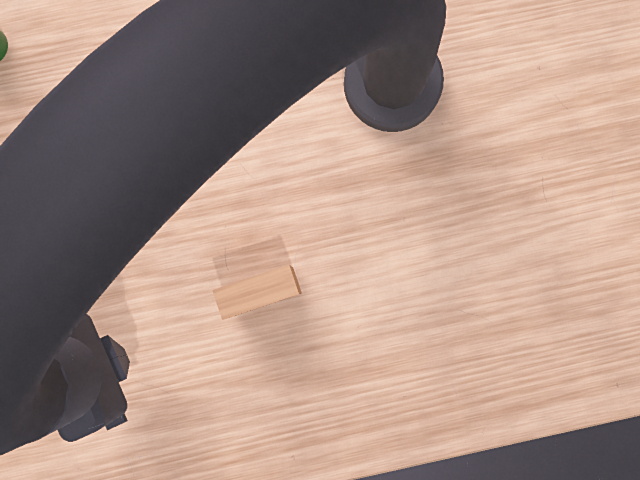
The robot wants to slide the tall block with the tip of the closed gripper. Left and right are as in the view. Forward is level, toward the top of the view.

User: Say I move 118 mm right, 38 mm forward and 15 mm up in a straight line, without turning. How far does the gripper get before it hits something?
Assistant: About 88 mm
